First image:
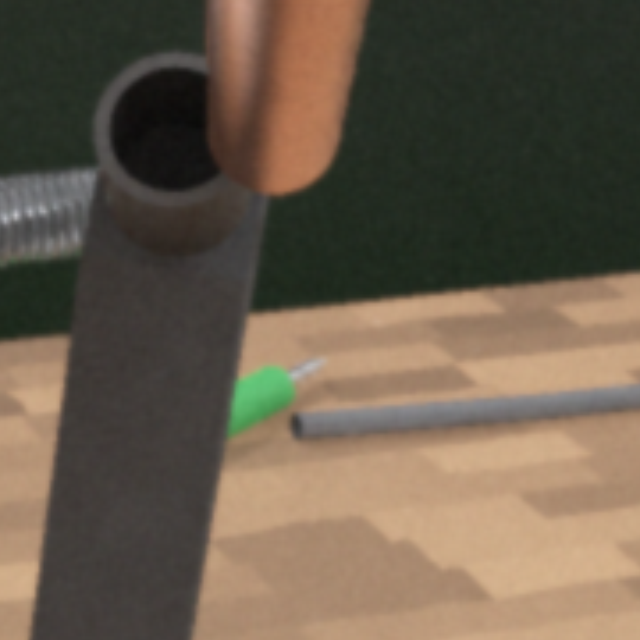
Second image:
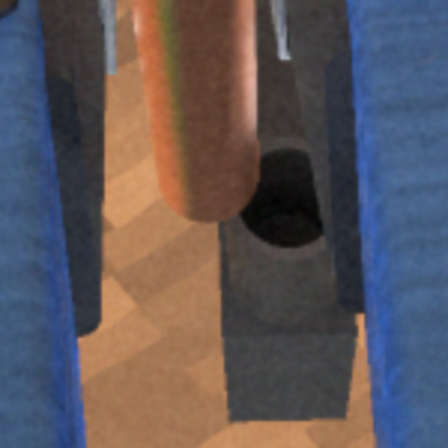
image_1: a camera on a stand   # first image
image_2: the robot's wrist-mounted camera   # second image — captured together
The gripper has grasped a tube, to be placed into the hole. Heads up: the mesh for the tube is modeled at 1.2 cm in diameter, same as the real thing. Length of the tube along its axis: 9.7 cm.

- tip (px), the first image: [273, 131]
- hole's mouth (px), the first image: [173, 129]
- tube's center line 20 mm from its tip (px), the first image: [278, 75]
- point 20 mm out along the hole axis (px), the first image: [169, 75]
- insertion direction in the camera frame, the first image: [0.20, 0.14, 0.97]
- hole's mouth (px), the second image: [287, 197]
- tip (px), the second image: [207, 174]
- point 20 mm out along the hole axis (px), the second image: [289, 133]
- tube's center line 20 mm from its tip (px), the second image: [201, 106]
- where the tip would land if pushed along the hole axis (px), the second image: [209, 195]
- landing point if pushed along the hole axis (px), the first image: [271, 148]
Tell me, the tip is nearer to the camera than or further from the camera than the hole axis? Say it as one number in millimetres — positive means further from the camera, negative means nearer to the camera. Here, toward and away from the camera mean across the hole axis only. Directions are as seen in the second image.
0
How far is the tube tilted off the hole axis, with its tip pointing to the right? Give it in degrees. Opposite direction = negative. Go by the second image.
0
